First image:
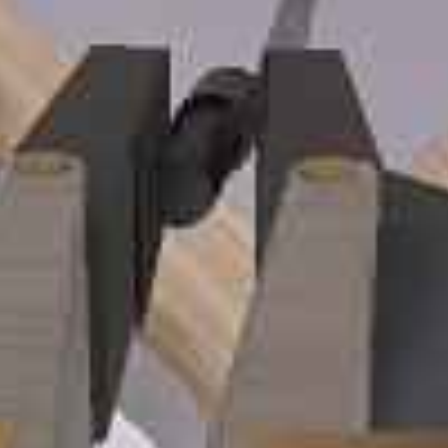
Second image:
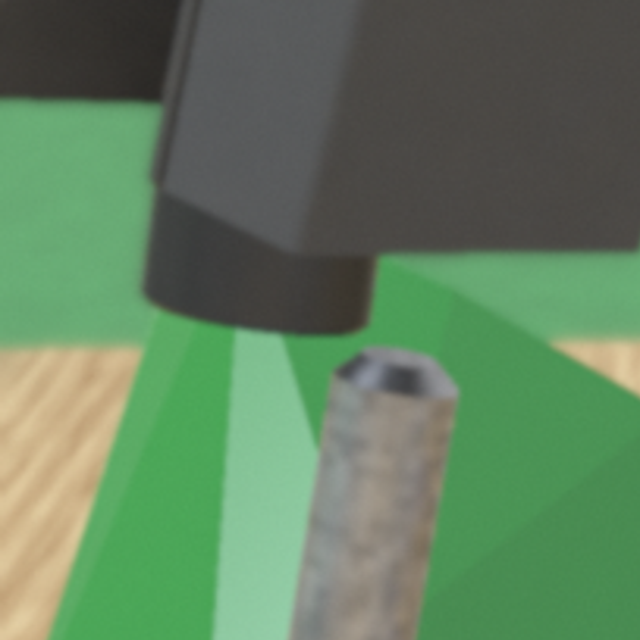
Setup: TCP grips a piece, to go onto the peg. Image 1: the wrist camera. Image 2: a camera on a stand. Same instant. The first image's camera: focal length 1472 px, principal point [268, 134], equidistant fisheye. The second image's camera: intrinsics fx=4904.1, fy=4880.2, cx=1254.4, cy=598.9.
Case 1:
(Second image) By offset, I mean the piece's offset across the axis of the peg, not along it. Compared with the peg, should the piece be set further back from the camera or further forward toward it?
Further forward
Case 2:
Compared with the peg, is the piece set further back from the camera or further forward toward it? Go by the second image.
Further back
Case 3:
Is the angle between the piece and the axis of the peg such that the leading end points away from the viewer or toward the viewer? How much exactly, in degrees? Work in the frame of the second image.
Toward, 2.6°
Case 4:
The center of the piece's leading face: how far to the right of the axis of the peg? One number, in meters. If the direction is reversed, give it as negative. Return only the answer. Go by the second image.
-0.006
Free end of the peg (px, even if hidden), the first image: [277, 78]
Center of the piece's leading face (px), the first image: [230, 105]
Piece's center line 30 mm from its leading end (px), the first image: [183, 183]
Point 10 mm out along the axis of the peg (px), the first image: [271, 101]
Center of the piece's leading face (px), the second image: [254, 314]
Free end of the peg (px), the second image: [399, 356]
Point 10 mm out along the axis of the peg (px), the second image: [440, 119]
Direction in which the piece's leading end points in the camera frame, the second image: [-0.17, 0.97, 0.19]
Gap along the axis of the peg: 0.000 m
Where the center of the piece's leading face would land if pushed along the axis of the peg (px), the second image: [252, 323]
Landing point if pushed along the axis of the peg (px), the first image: [230, 104]
